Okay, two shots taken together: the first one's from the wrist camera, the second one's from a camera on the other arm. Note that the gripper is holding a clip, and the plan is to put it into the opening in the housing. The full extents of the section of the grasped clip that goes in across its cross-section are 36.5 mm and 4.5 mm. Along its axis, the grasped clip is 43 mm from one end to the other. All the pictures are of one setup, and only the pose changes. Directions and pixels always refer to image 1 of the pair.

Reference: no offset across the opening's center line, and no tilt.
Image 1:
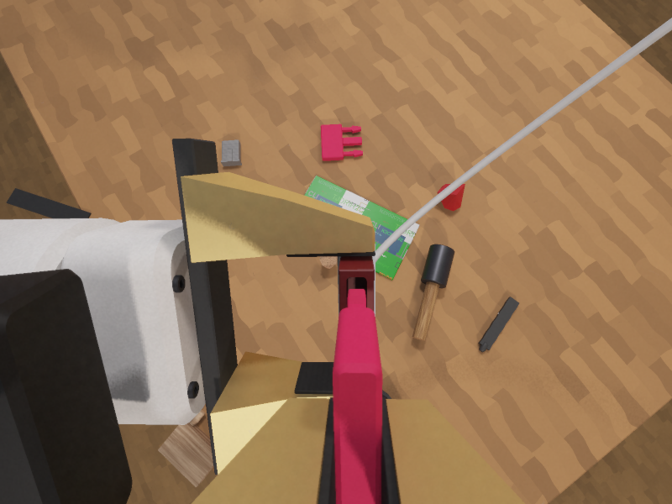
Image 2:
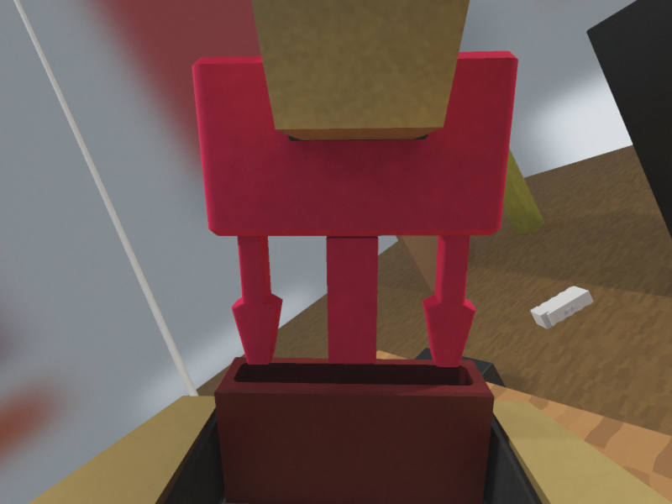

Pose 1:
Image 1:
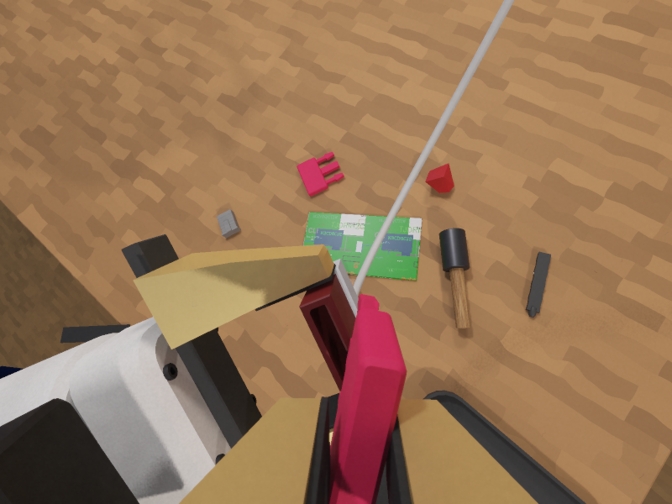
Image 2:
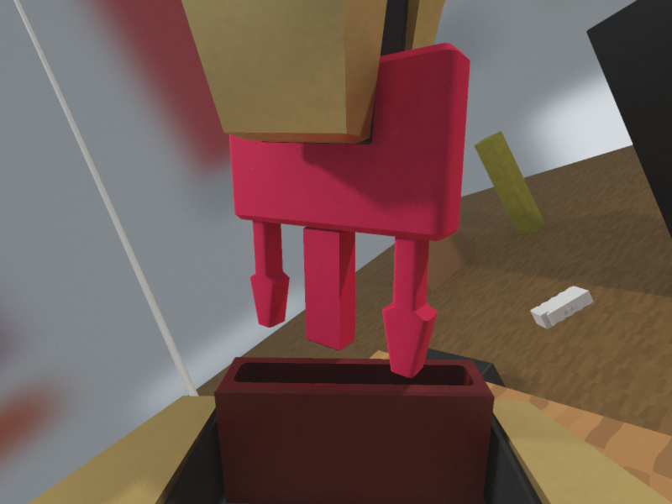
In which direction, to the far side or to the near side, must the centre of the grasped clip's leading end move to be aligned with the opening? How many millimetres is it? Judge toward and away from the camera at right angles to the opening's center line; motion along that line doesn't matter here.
6 mm to the far side
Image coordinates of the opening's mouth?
[344, 364]

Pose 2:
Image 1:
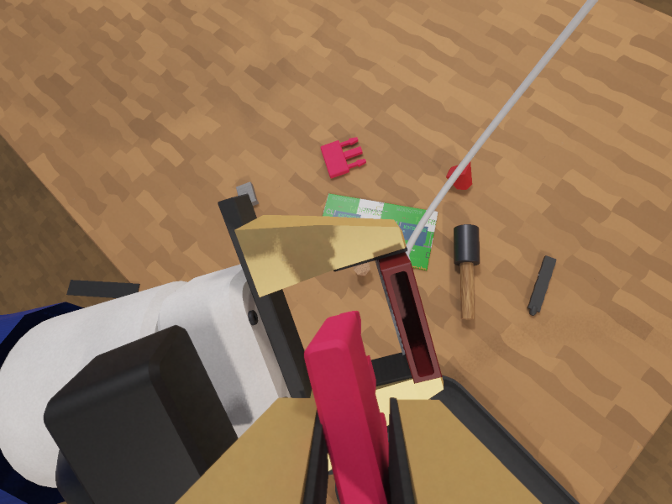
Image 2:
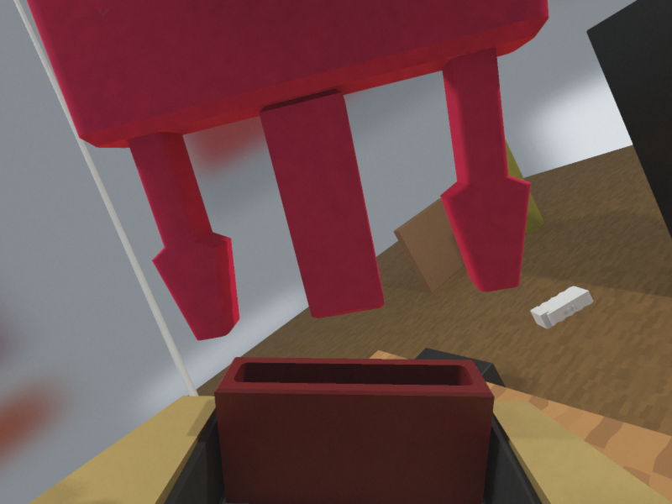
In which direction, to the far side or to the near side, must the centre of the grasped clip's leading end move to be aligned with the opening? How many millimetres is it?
1 mm to the near side
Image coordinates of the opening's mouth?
[412, 325]
